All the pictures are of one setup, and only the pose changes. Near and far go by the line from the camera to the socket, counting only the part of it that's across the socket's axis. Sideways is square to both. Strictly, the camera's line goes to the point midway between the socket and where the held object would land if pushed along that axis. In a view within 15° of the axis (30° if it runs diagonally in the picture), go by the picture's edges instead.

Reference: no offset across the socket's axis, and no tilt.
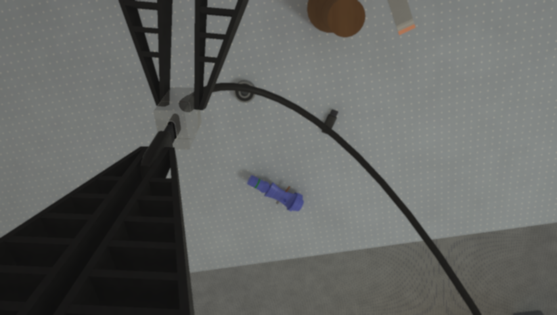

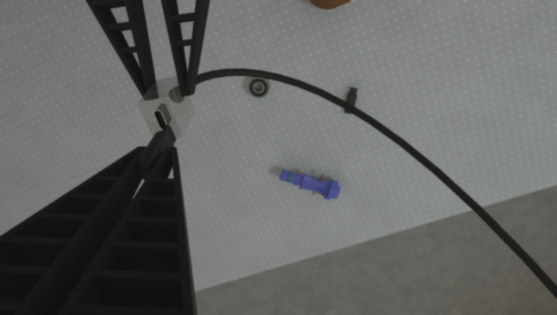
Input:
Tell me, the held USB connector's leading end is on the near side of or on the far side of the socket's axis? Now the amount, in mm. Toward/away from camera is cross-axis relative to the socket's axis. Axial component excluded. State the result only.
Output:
far side, 1.7 mm
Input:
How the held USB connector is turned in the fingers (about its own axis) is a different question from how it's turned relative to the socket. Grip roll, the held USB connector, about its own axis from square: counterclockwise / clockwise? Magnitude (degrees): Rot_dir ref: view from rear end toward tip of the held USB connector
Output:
counterclockwise, 15 degrees
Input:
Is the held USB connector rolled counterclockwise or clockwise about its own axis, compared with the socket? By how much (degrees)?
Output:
counterclockwise, 3 degrees
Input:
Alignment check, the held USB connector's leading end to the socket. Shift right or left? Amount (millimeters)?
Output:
left, 6.1 mm
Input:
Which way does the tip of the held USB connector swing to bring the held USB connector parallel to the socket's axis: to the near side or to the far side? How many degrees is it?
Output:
0 degrees
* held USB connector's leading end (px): [170, 132]
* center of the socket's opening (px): [160, 120]
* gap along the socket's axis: 1.8 mm

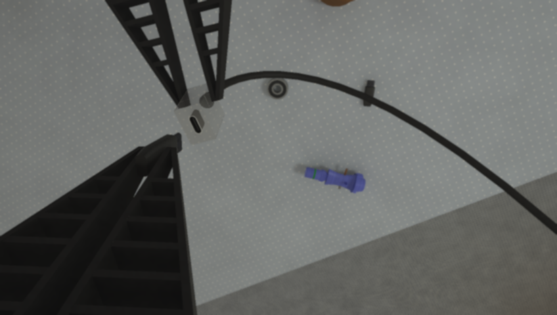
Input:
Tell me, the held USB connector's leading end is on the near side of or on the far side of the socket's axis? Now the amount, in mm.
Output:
far side, 2.6 mm
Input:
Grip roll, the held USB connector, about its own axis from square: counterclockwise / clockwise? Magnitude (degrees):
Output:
clockwise, 1 degree
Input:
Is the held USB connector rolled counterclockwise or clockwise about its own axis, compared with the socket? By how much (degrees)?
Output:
clockwise, 18 degrees
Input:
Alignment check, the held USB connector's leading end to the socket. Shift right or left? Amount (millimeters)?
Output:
right, 2.9 mm
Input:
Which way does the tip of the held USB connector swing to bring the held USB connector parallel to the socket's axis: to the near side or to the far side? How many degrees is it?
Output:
near side, 8 degrees
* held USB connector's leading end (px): [179, 141]
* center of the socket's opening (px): [195, 124]
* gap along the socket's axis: 13.4 mm

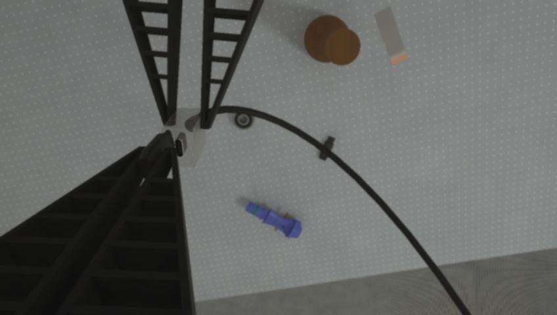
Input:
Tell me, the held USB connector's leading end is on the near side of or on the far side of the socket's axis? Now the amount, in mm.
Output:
near side, 3.8 mm
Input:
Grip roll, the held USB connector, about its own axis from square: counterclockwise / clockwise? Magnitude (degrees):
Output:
counterclockwise, 10 degrees
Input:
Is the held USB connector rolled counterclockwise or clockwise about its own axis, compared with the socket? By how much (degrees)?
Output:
counterclockwise, 10 degrees
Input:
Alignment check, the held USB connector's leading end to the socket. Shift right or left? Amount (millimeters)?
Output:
right, 5.1 mm
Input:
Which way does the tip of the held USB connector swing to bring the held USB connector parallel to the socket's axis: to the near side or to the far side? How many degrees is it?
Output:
near side, 5 degrees
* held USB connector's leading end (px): [170, 138]
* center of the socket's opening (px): [179, 148]
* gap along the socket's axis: 3.0 mm

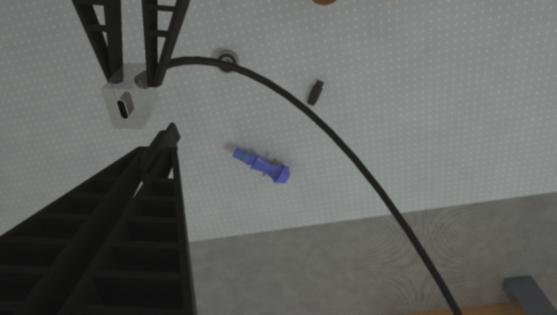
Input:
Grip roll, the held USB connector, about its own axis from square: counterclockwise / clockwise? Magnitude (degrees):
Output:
counterclockwise, 11 degrees
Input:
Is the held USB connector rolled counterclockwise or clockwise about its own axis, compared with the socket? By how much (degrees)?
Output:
counterclockwise, 11 degrees
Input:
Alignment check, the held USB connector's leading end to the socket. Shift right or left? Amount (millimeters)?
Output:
left, 21.7 mm
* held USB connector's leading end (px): [175, 130]
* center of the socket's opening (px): [122, 109]
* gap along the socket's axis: 1.3 mm

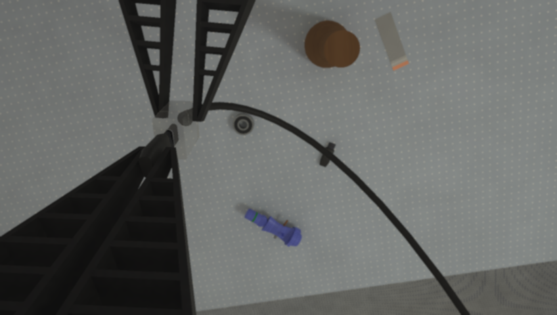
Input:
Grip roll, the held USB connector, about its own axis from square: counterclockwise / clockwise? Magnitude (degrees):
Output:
counterclockwise, 11 degrees
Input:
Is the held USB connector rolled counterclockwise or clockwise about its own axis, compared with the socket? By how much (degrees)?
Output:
counterclockwise, 10 degrees
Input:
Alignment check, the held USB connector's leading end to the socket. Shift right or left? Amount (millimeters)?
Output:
left, 0.1 mm
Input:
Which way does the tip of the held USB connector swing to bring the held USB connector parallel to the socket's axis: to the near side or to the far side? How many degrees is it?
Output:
near side, 6 degrees
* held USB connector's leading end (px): [169, 140]
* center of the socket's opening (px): [169, 139]
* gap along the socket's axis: 0.9 mm

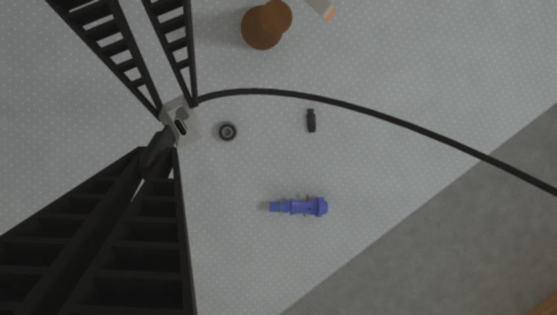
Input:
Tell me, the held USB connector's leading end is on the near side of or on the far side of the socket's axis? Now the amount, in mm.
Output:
near side, 4.5 mm
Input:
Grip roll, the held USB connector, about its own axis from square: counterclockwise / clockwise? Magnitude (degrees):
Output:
counterclockwise, 16 degrees
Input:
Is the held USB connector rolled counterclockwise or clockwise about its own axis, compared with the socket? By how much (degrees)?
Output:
clockwise, 8 degrees
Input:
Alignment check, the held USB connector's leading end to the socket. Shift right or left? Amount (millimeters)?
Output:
right, 3.6 mm
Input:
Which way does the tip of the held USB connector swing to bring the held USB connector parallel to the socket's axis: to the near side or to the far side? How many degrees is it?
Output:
far side, 15 degrees
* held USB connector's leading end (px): [170, 132]
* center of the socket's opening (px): [180, 127]
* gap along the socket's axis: 23.6 mm

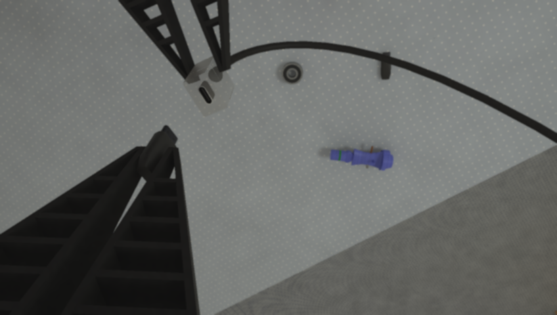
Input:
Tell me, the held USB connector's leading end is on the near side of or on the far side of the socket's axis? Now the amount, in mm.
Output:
far side, 12.1 mm
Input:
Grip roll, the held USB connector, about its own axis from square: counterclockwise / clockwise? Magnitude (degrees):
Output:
counterclockwise, 28 degrees
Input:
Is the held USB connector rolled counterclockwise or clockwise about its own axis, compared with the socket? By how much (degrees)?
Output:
counterclockwise, 2 degrees
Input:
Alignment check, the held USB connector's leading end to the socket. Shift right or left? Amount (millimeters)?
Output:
right, 5.3 mm
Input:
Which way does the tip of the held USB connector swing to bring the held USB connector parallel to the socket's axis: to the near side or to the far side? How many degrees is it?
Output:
0 degrees
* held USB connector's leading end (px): [170, 132]
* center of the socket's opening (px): [205, 95]
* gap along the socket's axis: 21.2 mm
